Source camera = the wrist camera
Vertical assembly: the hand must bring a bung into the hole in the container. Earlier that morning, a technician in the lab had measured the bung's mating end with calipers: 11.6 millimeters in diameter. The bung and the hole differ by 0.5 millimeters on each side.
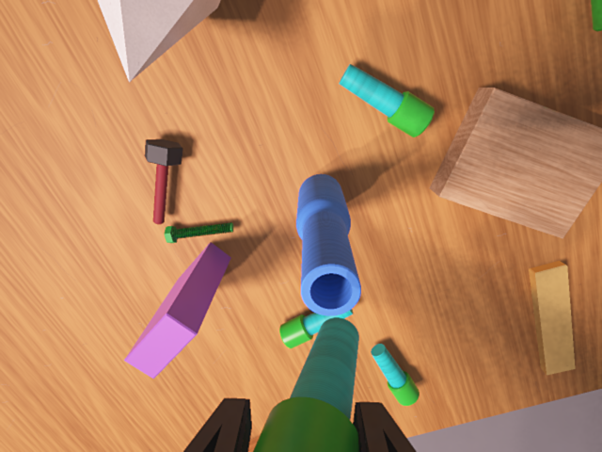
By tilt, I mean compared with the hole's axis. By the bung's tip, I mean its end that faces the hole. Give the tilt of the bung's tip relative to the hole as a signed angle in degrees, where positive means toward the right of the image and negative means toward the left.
+13°
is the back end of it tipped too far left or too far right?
left
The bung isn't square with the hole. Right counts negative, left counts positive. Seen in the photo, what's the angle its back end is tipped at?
13°
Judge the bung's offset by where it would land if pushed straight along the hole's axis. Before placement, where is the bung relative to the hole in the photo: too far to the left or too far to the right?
It's too far to the right.
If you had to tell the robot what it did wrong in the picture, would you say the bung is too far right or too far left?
I'd say it's too far right.
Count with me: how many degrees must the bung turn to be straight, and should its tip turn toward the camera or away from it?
7 degrees, toward the camera.
